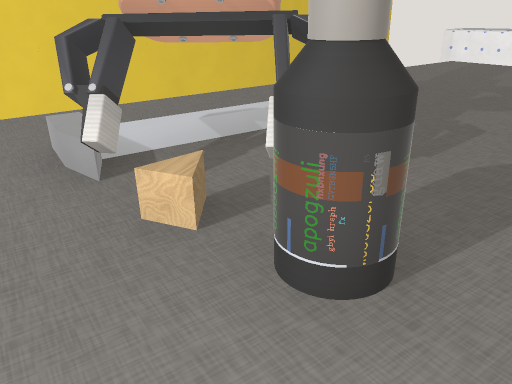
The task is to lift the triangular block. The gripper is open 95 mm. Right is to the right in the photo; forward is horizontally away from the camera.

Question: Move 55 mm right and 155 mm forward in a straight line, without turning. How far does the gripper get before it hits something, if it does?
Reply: About 118 mm
